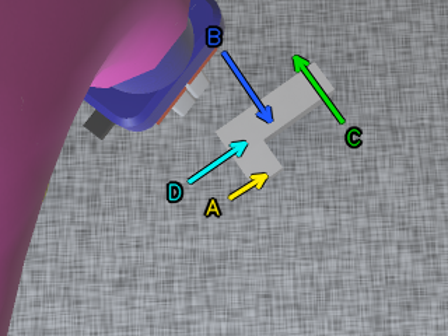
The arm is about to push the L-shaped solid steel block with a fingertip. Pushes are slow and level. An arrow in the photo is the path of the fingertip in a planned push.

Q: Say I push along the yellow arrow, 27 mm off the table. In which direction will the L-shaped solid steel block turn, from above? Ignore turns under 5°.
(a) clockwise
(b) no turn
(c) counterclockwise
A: c
